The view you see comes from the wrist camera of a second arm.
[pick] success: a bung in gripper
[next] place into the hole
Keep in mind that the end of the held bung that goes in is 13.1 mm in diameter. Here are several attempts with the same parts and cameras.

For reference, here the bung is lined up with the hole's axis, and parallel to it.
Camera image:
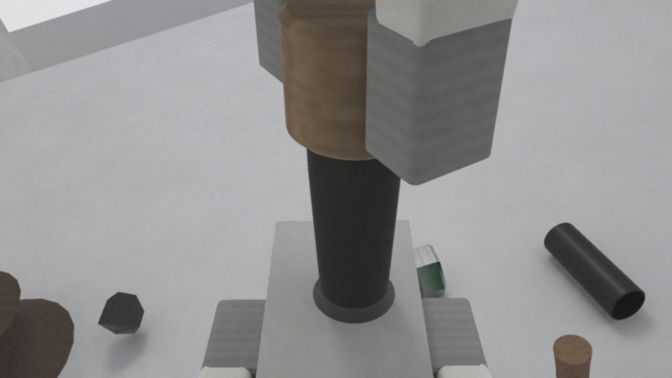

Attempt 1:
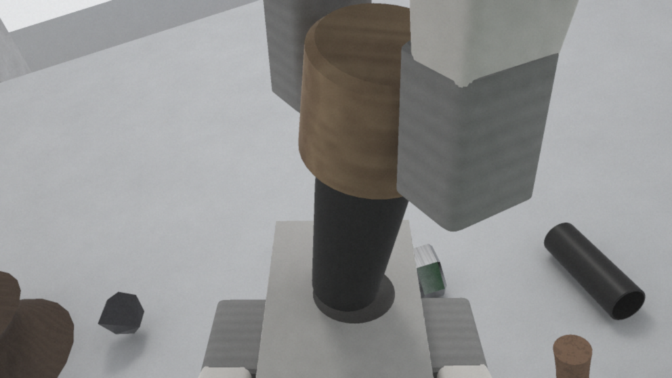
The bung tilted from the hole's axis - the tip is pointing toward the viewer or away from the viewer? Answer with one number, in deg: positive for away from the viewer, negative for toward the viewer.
10
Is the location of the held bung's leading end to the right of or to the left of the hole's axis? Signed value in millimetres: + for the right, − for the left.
-1.3
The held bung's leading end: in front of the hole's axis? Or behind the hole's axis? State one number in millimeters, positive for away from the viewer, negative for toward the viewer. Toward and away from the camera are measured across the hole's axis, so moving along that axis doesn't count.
0.9
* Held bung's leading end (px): (345, 282)
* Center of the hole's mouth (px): (353, 292)
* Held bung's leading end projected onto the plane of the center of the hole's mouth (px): (345, 288)

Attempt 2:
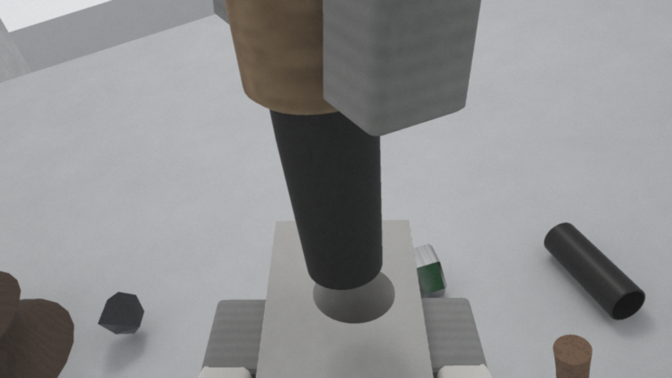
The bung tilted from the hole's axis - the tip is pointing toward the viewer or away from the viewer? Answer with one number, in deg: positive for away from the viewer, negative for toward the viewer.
-1
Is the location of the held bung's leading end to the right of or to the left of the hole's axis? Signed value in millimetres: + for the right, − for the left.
-1.4
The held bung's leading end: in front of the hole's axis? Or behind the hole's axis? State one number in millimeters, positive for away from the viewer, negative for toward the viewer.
-5.0
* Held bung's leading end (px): (344, 263)
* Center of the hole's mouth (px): (353, 292)
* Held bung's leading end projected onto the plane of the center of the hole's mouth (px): (345, 315)

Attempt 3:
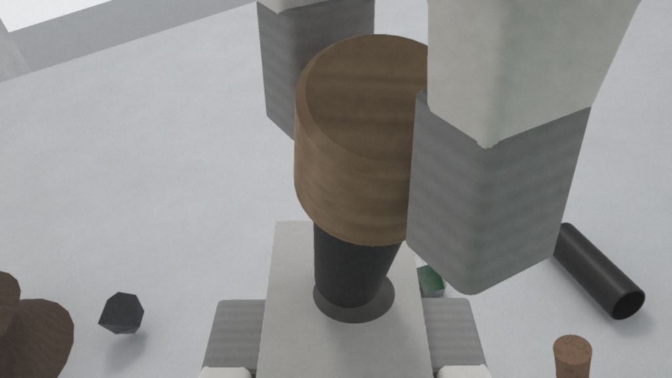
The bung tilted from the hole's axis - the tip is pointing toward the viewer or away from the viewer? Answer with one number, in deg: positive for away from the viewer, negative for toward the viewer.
23
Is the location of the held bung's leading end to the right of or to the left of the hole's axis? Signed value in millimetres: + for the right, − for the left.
-0.9
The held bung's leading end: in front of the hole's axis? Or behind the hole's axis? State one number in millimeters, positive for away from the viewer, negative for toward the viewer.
1.4
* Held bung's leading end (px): (348, 275)
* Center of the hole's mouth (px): (353, 292)
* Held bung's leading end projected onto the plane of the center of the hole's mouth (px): (348, 286)

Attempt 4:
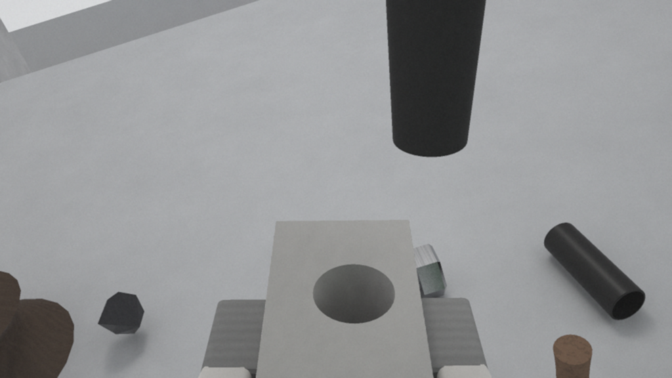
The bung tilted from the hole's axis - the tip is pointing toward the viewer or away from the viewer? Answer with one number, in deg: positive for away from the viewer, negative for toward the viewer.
-3
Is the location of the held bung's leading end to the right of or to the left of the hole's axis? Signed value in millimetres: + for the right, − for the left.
10.5
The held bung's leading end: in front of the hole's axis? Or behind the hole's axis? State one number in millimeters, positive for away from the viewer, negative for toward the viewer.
8.3
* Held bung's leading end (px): (429, 138)
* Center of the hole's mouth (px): (353, 292)
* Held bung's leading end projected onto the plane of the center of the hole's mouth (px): (418, 261)
